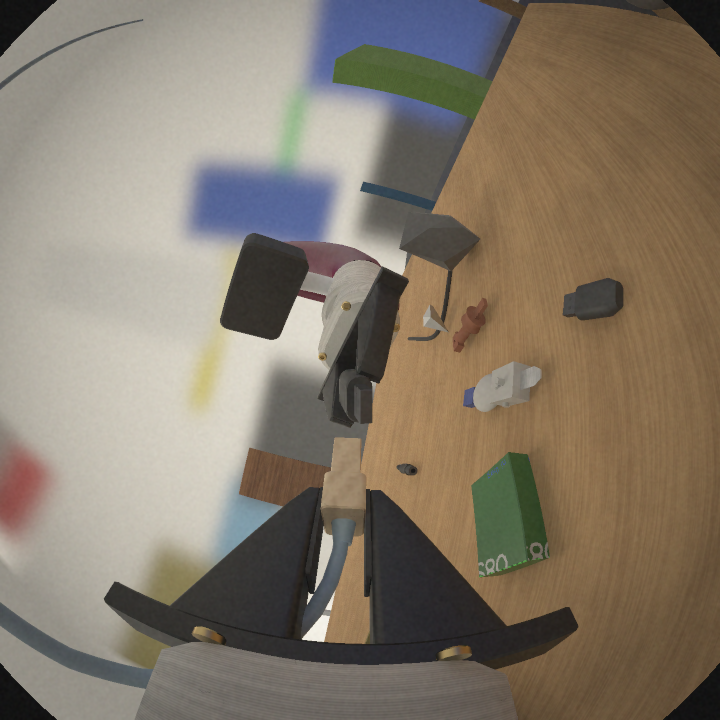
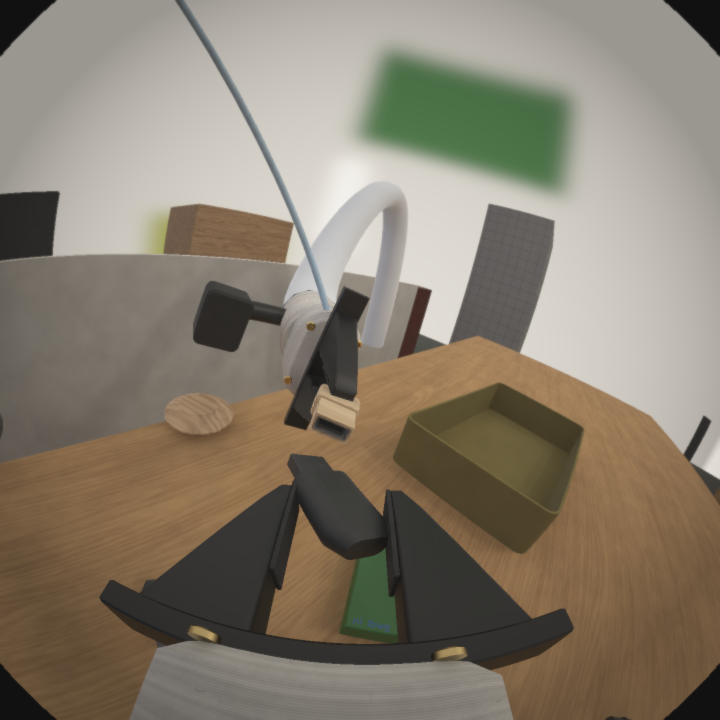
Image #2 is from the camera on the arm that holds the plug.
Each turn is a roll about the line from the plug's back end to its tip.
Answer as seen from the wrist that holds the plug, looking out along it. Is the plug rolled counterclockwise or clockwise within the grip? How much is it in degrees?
clockwise, 22°
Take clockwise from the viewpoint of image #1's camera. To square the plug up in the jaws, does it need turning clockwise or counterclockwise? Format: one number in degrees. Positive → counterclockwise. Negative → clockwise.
-22
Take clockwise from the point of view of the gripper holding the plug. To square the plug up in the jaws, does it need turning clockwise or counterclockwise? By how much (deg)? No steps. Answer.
counterclockwise, 22°
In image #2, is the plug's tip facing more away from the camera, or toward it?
away
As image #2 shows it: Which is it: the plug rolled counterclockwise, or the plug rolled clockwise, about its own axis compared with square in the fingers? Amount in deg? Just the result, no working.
clockwise, 22°
